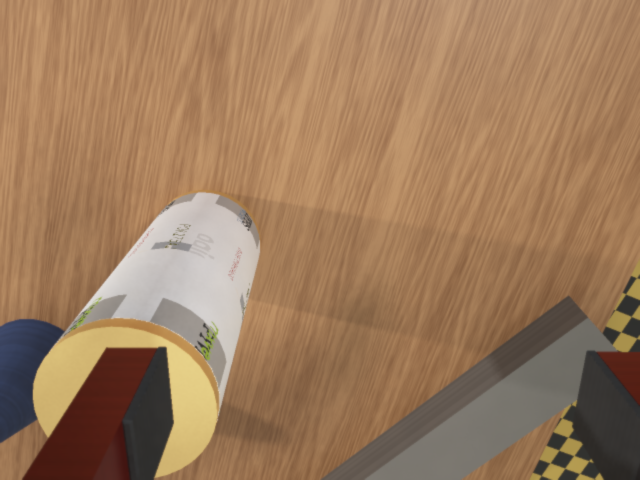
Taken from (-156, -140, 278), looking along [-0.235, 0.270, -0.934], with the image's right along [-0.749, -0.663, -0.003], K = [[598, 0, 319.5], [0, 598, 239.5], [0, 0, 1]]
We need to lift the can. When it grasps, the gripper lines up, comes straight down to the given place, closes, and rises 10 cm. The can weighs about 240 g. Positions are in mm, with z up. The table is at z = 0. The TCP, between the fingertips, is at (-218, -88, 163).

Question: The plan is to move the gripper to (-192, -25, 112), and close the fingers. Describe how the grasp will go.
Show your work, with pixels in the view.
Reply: Open fingertips: (26, 372) and (312, 374)
Their height above the table: 112 mm
Way in: clear.
The fingers overlap it by 22 mm from their tips.
Width at the pads: 53 mm
Once gripped, the pads press on it head-on.
Weight: about 240 g
Center of mass: (177, 302), 3 mm horizontally from the middle of where it's gripped
The pads can hold that.
Answer: It's held firmly, and lifts cleanly.

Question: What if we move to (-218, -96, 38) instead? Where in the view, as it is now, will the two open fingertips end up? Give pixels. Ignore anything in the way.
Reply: (252, 199) and (473, 201)

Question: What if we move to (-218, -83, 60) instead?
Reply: (225, 239) and (463, 242)
